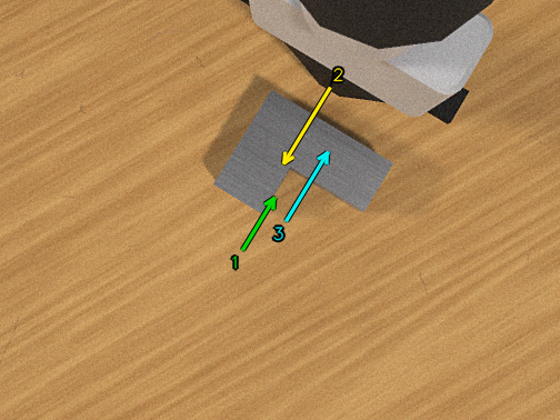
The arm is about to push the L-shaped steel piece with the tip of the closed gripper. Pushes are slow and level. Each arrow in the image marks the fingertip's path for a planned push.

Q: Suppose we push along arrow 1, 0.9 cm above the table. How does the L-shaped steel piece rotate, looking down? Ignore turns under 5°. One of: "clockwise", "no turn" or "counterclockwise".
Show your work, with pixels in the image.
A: The push goes from (243, 249) to (273, 198).
In the image, it goes mostly up.
The center of mass is at (298, 159).
The push's line passes through the center of mass.
Pushing up, through the center of mass, slides it with almost no turn.
Answer: no turn
